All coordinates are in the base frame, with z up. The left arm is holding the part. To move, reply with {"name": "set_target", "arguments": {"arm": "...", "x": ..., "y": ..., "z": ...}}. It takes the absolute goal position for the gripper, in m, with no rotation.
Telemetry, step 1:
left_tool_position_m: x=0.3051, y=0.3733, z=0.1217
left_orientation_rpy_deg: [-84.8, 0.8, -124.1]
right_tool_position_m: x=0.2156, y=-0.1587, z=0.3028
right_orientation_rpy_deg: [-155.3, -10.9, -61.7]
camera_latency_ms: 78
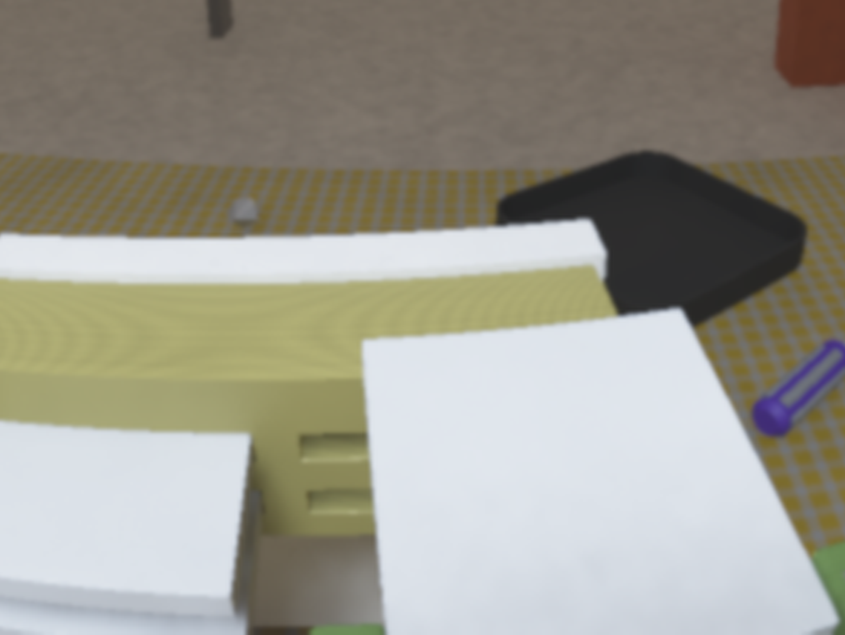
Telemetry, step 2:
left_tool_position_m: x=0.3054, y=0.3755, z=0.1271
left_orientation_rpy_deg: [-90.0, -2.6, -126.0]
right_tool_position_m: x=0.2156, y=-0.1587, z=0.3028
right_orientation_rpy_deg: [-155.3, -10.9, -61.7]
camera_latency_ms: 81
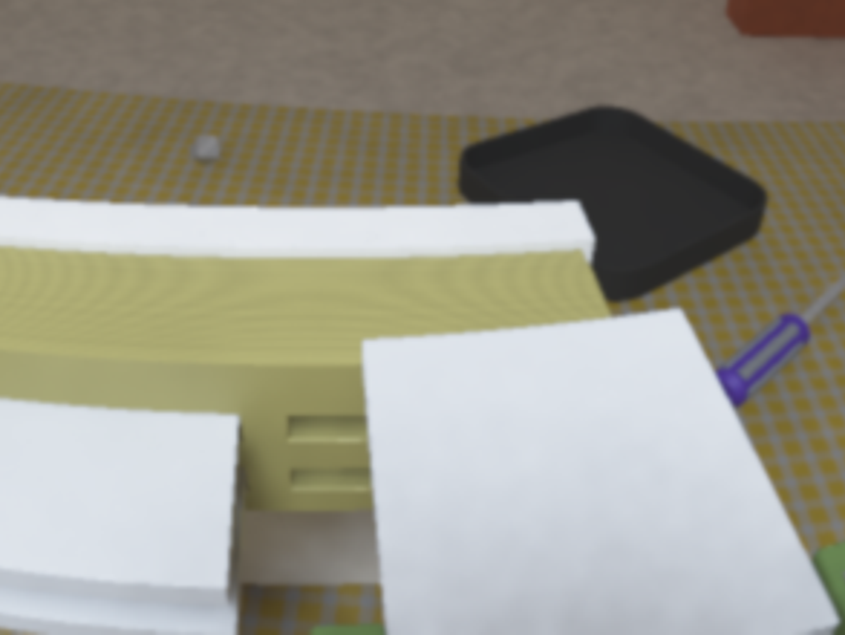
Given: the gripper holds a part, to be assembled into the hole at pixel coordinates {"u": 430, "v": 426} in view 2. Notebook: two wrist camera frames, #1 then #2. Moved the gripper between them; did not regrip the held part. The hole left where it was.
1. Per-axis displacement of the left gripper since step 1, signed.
x=0.0003, y=0.0022, z=0.0054
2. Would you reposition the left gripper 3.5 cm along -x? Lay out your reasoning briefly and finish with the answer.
Now at x=0.3054, y=0.3755, z=0.1271
Move by x=-0.0350, y=0.0000, z=0.0000
x: 0.3054 - 0.0350 = 0.2704
y: 0.3755 + 0.0000 = 0.3755
z: 0.1271 + 0.0000 = 0.1271
=> {"name": "set_target", "arguments": {"arm": "left", "x": 0.2704, "y": 0.3755, "z": 0.1271}}
